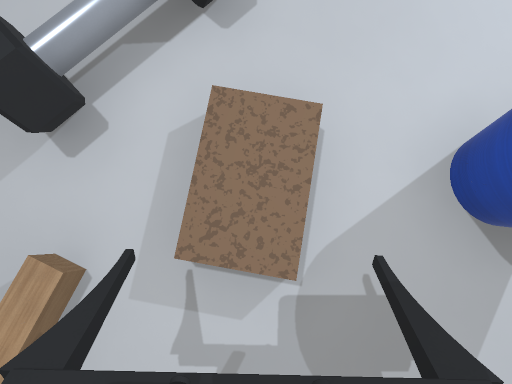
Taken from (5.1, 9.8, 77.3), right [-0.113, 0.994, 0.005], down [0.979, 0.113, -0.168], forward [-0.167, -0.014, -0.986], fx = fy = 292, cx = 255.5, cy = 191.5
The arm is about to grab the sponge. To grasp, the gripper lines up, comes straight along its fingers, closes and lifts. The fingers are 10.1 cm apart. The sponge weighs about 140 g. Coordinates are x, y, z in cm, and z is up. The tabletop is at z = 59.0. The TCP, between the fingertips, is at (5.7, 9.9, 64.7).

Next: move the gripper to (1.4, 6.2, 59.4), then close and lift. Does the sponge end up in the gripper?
No

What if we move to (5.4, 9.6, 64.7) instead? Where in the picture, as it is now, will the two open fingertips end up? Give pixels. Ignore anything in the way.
(129, 244) and (367, 250)

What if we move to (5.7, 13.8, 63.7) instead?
(229, 262) and (450, 268)

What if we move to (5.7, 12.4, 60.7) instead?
(208, 256) and (390, 260)

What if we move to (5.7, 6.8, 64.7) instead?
(62, 245) and (300, 251)

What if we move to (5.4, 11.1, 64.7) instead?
(165, 248) and (403, 254)

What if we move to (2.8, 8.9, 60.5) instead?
(157, 197) and (330, 201)

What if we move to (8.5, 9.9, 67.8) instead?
(75, 352) and (410, 360)
